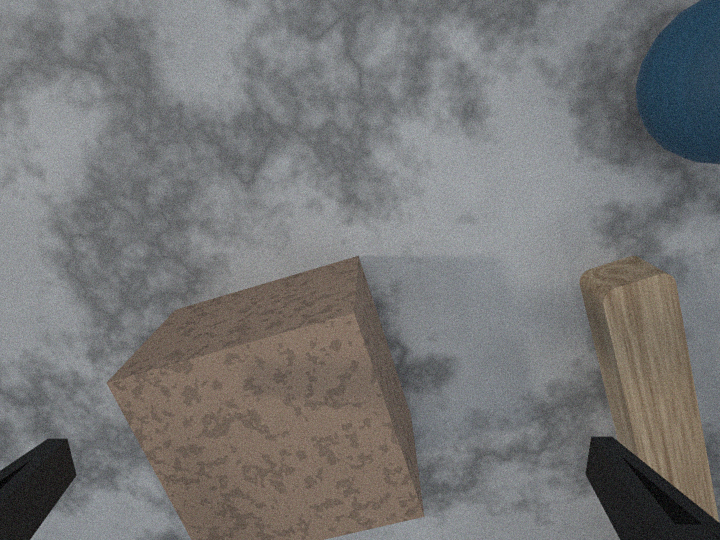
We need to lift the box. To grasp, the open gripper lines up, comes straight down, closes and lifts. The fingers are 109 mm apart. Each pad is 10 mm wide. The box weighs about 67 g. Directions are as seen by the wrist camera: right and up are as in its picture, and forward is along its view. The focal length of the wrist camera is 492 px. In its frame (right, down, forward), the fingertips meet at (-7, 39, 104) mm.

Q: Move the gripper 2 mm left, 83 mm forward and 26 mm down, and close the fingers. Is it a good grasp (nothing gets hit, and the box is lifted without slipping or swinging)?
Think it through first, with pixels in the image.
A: Open fingertips: (194, 443) and (480, 442)
Their height above the table: 15 mm
Way in: clear.
The fingers overlap it by 37 mm from their tips.
Width at the pads: 77 mm
Once gripped, the pads press on it about 10° from head-on.
Weight: about 67 g
Center of mass: (286, 402), 29 mm horizontally from the middle of where it's gripped
The pads can hold that.
Answer: Yes.
